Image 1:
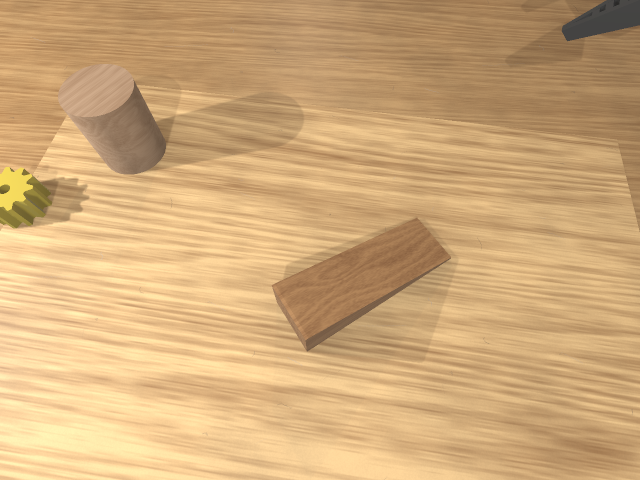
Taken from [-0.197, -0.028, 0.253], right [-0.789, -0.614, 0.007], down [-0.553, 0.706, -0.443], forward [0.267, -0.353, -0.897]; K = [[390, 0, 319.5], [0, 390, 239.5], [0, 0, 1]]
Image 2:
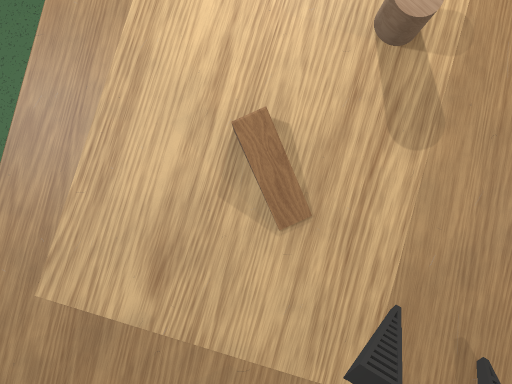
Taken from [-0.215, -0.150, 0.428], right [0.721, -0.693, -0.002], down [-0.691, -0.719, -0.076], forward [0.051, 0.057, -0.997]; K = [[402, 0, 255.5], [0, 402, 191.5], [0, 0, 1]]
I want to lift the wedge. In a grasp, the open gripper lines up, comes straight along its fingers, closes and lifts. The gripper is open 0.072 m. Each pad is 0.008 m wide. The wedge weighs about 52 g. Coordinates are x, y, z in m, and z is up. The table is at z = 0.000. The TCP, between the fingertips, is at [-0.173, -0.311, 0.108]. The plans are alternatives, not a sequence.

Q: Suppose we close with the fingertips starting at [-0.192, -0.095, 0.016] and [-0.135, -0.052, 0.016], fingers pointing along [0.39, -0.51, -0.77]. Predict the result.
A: It slips out as the fingers close.

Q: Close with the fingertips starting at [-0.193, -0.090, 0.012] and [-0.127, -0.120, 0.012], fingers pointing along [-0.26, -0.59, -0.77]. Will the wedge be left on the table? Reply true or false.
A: false

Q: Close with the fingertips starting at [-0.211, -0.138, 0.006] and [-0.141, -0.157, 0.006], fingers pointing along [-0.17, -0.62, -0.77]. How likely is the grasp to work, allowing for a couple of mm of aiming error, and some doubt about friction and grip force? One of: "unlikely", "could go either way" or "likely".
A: likely

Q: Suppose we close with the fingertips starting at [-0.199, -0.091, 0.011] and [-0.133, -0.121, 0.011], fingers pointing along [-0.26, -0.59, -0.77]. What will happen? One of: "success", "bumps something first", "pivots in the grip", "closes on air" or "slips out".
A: success

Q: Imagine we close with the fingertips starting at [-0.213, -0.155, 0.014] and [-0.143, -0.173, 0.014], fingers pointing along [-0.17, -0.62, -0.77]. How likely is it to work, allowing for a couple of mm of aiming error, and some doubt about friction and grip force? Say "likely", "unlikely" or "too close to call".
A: unlikely

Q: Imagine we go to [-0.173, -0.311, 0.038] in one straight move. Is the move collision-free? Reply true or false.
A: true

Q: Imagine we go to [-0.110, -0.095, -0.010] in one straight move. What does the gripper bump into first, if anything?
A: The wedge

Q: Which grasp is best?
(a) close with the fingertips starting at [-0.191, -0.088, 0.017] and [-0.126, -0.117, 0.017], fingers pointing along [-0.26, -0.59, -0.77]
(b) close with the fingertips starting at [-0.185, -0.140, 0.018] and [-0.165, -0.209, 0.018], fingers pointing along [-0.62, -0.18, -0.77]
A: (a)

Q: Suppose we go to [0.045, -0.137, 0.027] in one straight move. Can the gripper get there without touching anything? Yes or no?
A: No

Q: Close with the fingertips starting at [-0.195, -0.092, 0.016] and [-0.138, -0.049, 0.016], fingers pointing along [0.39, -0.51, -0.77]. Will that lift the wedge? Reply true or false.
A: false
